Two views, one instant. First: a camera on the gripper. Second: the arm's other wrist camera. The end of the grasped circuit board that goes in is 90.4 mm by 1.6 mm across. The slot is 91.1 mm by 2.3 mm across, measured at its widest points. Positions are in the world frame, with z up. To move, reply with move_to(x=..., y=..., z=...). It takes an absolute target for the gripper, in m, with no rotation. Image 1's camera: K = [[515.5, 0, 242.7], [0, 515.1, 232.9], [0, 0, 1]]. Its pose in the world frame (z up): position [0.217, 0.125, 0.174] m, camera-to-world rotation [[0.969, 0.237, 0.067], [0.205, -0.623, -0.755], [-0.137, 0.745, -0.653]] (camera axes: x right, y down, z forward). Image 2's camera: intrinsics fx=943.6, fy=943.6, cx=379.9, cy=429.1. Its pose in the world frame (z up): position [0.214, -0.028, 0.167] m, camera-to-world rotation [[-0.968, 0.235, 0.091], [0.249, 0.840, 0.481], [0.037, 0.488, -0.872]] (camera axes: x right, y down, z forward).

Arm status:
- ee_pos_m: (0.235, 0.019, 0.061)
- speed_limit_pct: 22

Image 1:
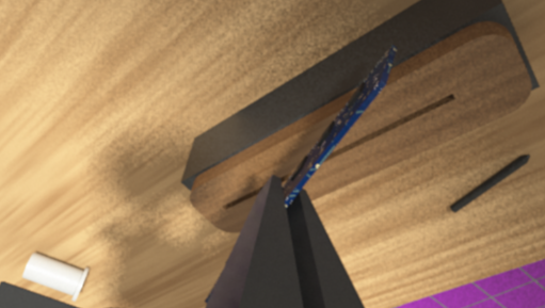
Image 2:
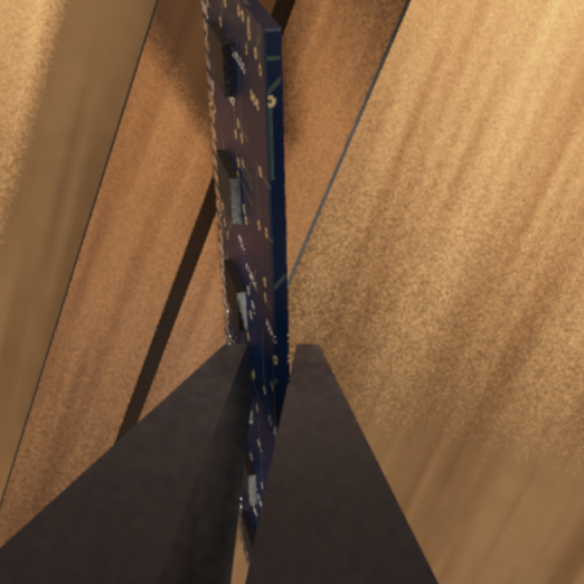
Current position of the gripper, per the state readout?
(0.235, 0.019, 0.061)
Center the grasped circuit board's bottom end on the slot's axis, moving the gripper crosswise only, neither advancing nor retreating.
move_to(x=0.242, y=0.016, z=0.061)
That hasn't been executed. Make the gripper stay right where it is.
move_to(x=0.235, y=0.019, z=0.061)
